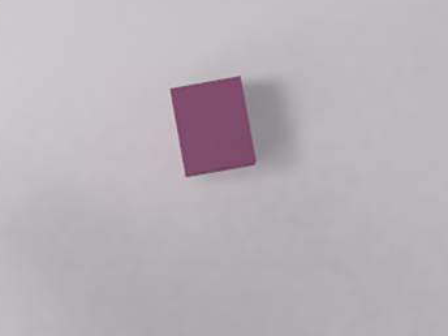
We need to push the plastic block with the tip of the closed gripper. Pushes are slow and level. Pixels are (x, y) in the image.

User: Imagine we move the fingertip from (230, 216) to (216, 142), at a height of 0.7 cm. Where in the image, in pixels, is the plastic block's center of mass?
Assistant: (212, 127)

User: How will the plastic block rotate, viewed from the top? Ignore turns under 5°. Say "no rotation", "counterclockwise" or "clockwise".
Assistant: no rotation
